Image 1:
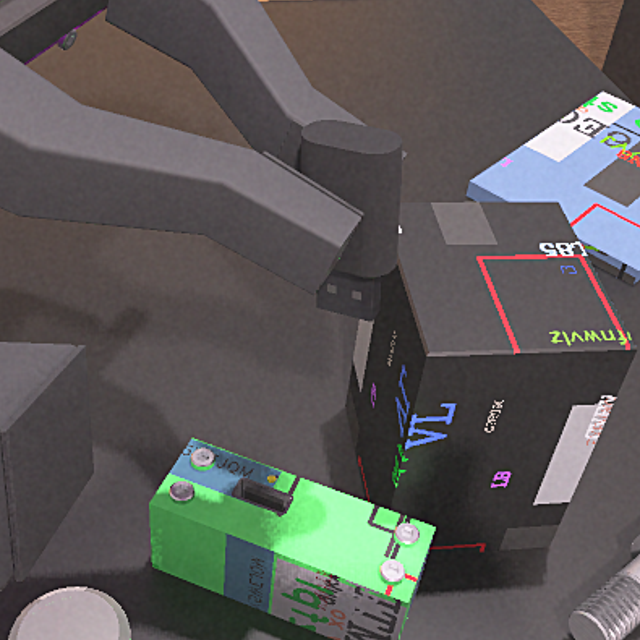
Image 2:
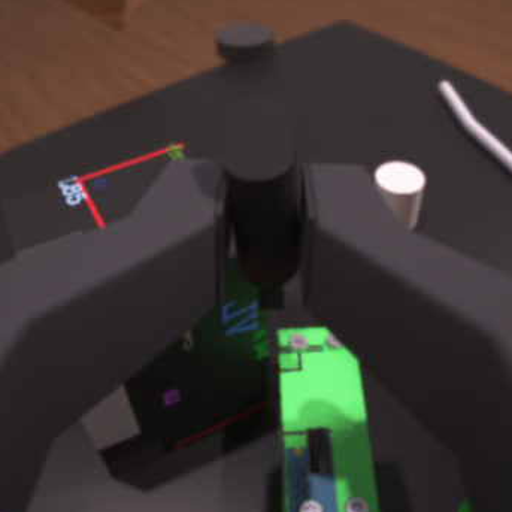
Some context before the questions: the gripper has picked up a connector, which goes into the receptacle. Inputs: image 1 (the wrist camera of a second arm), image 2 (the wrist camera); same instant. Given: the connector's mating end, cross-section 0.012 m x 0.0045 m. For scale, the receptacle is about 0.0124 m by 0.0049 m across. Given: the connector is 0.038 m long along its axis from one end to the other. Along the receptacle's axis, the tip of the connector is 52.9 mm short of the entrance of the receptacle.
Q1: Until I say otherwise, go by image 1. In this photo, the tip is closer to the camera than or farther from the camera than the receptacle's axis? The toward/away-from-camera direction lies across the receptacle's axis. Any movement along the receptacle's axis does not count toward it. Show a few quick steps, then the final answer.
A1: Image 1: tip at [348, 309], receptacle at [262, 496]
Image 2: tip at [272, 283], receptacle at [319, 450]
Let g be the gap along the axis, d the offset away from image 1's camera, and s the offset to the right in image 1
s ≈ 13.4 mm
In image 1 it looks 37.8 mm out along the axis: 0.6 g + 0.8 d - 0.04 s = 37.8
In image 2 it looks 29.9 mm out along the axis: 0.43 g - 0.45 d + 0.78 s = 29.9
Solving: g = 53.4 mm, d = 7.8 mm
Answer: Farther
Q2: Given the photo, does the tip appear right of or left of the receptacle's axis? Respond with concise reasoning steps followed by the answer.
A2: Tip at [348, 309], receptacle at [262, 496]
Gap along the axis ≈ 52.9 mm
Pushed straight in, it lands at [323, 475]
Its miss has a component of 57.5 px right
Scale that way ≈ 4.28 px/mm
Offset = 57.5 / 4.28 = 13.4 mm
Answer: Right
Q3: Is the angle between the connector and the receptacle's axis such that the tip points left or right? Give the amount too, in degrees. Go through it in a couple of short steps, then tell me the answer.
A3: Tip at [348, 309]
30 mm back along its center line: [350, 175]
If it were straight, that would be at [367, 184]
The difference has a component of 17.2 px left
At about 5.57 px/mm, that's 17.2 / 5.57 = 3.1 mm
Its rear end leans asin(3.1 / 30) = 6° that way, so its tip points right
Answer: Right, 6°
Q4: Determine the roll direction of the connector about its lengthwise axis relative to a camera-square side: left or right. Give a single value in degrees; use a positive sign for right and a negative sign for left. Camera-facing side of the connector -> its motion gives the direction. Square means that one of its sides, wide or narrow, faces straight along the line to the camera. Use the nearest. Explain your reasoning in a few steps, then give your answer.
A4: Across its tip, its midline runs from [320, 302] to [376, 316]
Square to the camera, that would run from [318, 309] to [378, 310]
So it's rolled about 22° left
Answer: -22
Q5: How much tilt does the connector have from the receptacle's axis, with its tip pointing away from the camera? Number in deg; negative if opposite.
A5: -5
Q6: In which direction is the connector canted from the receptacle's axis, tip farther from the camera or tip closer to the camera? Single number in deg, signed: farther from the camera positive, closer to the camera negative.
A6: -5
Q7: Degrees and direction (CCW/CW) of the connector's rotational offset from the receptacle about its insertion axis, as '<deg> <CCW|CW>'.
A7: 3 CW
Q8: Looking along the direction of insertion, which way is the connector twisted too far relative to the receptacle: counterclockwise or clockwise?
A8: clockwise
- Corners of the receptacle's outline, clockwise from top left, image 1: [242, 479], [291, 497], [283, 513], [233, 494]
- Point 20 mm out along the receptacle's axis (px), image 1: [267, 439]
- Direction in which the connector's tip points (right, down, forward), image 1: [0.00, 0.79, 0.61]
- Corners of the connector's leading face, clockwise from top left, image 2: [261, 259], [284, 258], [284, 310], [260, 310]
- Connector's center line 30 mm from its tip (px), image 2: [262, 172]
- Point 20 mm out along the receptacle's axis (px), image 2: [325, 413]
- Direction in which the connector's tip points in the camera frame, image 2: [0.10, 0.74, 0.67]
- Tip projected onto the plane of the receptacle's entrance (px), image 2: [271, 417]
